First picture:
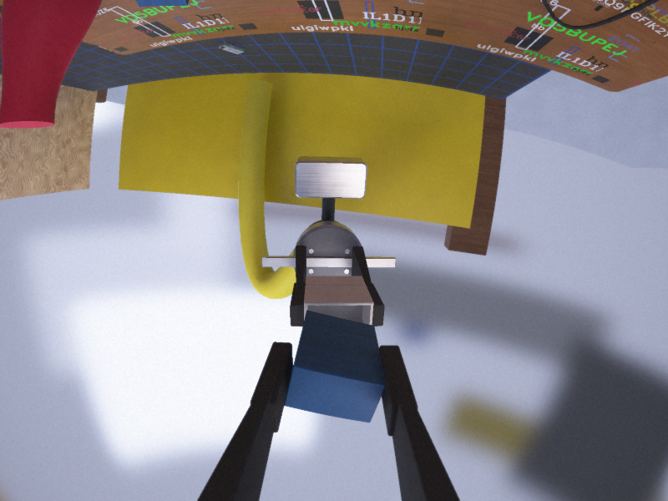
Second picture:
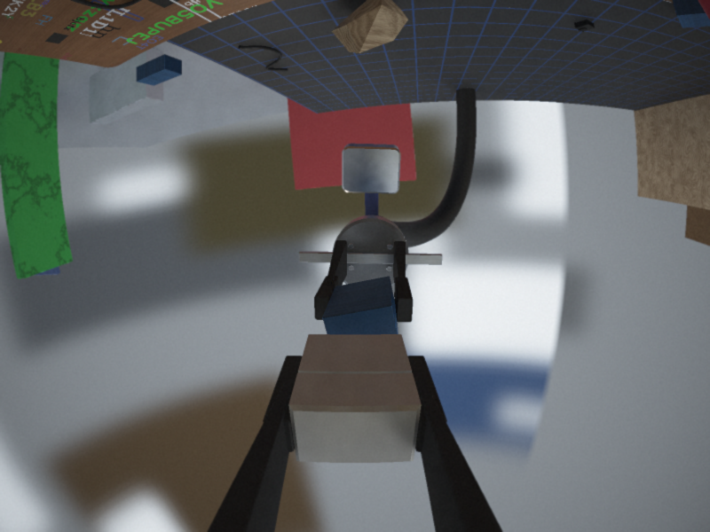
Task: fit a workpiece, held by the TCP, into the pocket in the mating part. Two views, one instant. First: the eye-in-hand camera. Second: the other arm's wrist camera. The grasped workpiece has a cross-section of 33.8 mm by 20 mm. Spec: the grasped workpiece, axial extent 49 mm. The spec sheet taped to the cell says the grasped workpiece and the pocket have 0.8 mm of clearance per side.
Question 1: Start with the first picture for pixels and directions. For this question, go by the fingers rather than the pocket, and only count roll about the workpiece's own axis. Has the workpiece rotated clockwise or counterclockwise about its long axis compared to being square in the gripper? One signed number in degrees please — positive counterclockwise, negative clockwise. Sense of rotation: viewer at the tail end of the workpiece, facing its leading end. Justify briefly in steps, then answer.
Across its leading end, its midline runs from (303, 327) to (367, 342)
Square in the fingers, that would run from (302, 334) to (368, 335)
So it's rolled about 13° clockwise
=> -13

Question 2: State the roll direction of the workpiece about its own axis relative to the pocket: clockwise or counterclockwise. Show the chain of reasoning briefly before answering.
Across its leading end, its midline runs from (303, 327) to (367, 342)
Matched to the pocket, that would run from (302, 334) to (368, 335)
So it's rolled about 13° clockwise
=> clockwise

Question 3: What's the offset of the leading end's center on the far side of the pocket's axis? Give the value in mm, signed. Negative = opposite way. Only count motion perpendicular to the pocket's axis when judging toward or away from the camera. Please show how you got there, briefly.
The first picture: leading end at (335, 335), pocket at (338, 323)
The second picture: leading end at (360, 330), pocket at (355, 359)
Let g be the gap along the axis, d the offset away from the first picture's camera, and s the offset to the right in the first picture
s ≈ -2.3 mm
In the first picture it looks 5.8 mm out along the axis: 0.45 g + 0.9 d + 0.01 s = 5.8
In the second picture it looks 14.2 mm out along the axis: 0.51 g - 0.85 d + 0.13 s = 14.2
Solving: g = 21.4 mm, d = -4.2 mm
=> -4.2

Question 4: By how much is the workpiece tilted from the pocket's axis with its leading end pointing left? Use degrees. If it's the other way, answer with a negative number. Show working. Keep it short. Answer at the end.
Leading end at (335, 335)
30 mm back along its center line: (334, 369)
If it were straight, that would be at (340, 369)
The difference has a component of 5.4 px left
At about 2.43 px/mm, that's 5.4 / 2.43 = 2.2 mm
Its tail end leans asin(2.2 / 30) = 4° that way, so its leading end points right
=> -4

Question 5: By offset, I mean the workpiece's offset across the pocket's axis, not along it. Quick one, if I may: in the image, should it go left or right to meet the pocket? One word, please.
right

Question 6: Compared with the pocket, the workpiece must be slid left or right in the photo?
Right
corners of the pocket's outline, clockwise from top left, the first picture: (306, 305), (370, 305), (368, 339), (306, 339)
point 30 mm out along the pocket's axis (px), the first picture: (342, 350)
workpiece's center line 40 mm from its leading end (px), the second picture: (364, 301)
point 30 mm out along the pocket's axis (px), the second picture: (355, 330)
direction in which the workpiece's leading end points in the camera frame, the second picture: [-0.07, 0.25, -0.96]
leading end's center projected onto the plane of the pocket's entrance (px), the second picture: (361, 352)
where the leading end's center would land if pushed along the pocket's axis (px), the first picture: (333, 317)

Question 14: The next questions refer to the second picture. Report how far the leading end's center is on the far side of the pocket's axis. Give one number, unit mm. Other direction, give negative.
-3.7

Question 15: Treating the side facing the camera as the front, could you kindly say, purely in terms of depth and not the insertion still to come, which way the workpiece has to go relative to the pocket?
Toward the back
